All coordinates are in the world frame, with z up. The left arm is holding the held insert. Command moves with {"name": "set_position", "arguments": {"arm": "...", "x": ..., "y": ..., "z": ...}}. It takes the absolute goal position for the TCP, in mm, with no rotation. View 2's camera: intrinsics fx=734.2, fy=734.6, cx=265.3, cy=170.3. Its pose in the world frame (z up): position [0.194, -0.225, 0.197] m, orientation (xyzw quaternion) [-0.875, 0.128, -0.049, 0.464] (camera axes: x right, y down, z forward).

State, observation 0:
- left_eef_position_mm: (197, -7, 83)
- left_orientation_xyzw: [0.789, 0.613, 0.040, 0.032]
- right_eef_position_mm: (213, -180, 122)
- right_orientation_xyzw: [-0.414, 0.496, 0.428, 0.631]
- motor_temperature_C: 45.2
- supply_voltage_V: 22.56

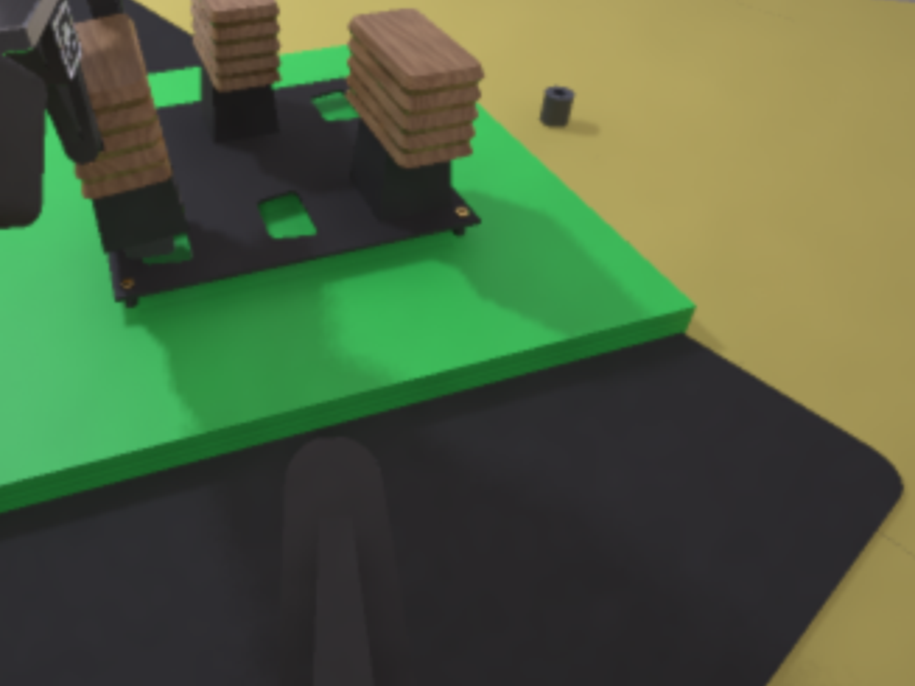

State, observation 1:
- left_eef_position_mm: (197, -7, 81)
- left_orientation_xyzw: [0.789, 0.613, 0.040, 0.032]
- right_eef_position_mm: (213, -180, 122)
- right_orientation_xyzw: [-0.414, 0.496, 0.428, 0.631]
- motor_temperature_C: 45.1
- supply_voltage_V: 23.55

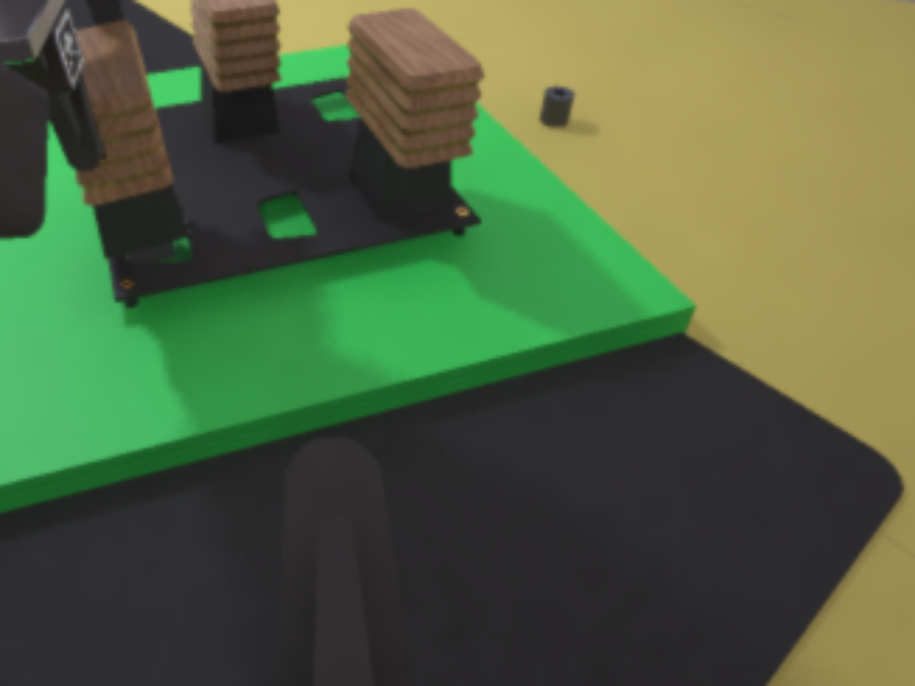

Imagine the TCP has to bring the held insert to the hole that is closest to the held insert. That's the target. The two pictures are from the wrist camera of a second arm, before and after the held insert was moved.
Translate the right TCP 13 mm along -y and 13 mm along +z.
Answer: {"name": "set_position", "arguments": {"arm": "right", "x": 213, "y": -193, "z": 135}}

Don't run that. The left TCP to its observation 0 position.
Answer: {"name": "set_position", "arguments": {"arm": "left", "x": 197, "y": -7, "z": 83}}
